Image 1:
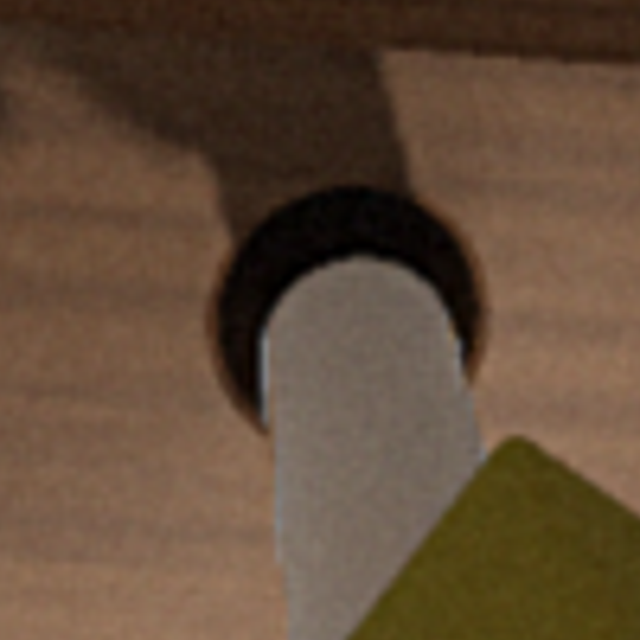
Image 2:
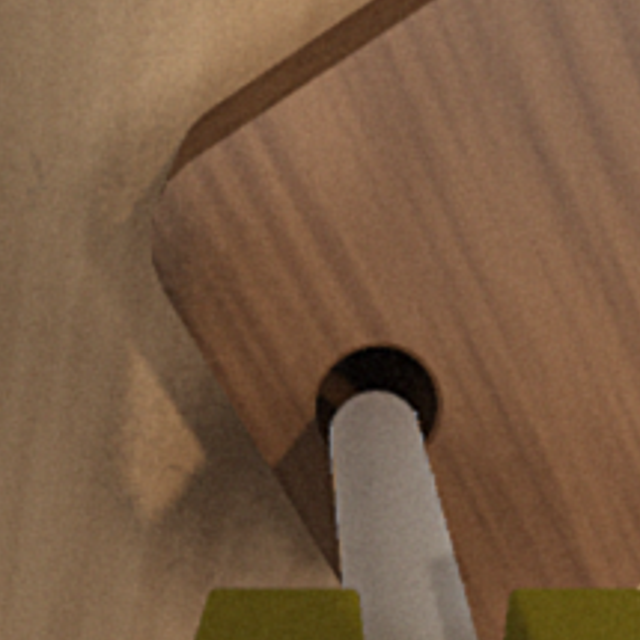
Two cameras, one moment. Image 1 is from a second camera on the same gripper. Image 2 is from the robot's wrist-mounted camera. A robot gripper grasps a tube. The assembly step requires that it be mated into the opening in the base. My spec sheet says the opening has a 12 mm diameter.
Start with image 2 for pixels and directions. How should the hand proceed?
It's lined up and straight, so guide it straight in.
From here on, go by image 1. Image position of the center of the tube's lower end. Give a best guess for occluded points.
(356, 349)
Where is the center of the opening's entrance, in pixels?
(348, 323)
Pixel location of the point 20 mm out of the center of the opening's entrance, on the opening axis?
(373, 489)
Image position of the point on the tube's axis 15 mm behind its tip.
(379, 477)
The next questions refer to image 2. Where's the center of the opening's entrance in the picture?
(376, 410)
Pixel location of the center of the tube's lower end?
(373, 433)
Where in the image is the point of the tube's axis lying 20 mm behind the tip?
(388, 515)
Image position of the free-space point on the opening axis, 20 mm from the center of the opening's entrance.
(392, 486)
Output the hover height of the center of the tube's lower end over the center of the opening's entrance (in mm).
5.6
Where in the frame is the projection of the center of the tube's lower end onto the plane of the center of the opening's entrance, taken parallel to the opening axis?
(369, 413)
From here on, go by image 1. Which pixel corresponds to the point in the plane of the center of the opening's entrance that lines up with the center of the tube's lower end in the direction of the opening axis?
(350, 307)
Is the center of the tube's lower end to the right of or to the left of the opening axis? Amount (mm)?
0.2 mm right
